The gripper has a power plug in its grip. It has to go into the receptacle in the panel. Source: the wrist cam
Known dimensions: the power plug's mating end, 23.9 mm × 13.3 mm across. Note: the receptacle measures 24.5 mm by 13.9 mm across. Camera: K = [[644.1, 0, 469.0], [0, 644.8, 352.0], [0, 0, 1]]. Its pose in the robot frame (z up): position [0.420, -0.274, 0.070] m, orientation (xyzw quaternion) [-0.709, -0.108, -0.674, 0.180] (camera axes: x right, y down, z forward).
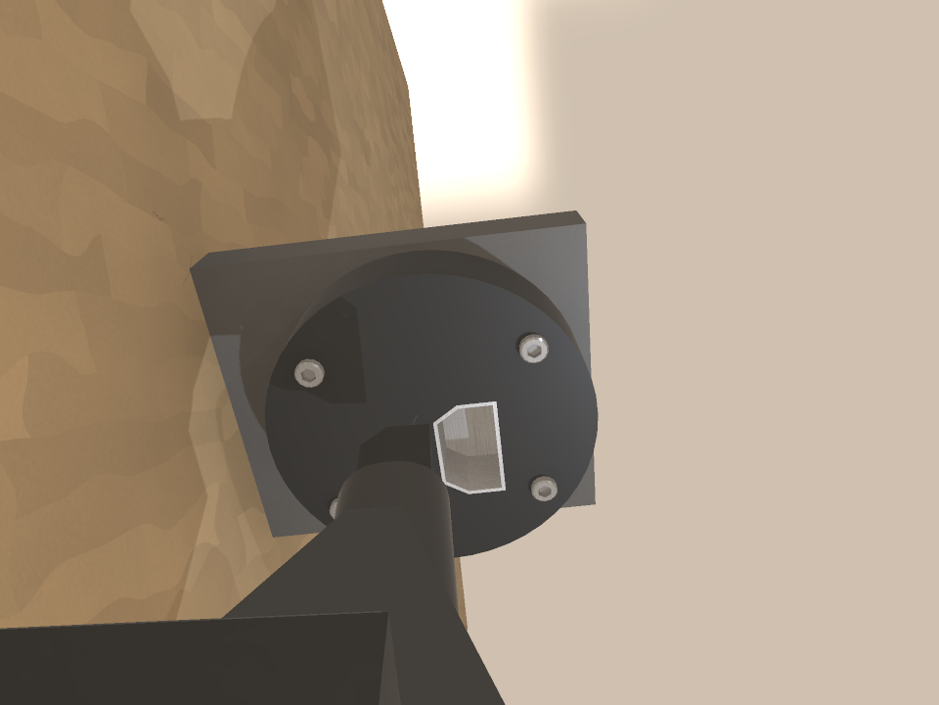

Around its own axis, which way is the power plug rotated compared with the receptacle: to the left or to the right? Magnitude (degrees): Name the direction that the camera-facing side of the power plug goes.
Right, 4 deg
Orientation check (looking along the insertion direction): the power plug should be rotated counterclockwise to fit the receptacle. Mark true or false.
True
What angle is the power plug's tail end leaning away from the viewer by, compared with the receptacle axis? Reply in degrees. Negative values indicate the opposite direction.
-1
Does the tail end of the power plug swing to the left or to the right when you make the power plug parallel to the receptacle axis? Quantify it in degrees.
Left, 3 deg
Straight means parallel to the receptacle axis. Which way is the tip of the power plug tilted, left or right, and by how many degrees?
Left, 3 degrees
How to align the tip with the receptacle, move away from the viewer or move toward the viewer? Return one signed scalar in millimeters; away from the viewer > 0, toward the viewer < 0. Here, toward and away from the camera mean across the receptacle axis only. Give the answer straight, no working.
14
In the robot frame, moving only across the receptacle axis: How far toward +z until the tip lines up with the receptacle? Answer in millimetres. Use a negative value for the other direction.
13
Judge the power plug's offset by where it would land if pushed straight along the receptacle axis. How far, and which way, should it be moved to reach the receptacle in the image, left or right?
15 mm right
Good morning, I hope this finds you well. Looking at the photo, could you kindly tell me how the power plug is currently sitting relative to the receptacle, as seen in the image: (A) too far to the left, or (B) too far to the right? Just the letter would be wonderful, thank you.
A
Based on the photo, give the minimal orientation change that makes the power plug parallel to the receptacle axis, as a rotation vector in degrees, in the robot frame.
[2, -2, 1]
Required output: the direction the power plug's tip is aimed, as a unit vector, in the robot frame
[0.67, 0.74, -0.06]
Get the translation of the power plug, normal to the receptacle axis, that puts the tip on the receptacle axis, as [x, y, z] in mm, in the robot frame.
[12.0, -10.4, 12.8]
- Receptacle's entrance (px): (469, 450)
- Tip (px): (399, 478)
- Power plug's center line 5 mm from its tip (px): (398, 494)
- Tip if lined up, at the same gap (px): (472, 534)
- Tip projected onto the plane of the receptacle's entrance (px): (409, 400)
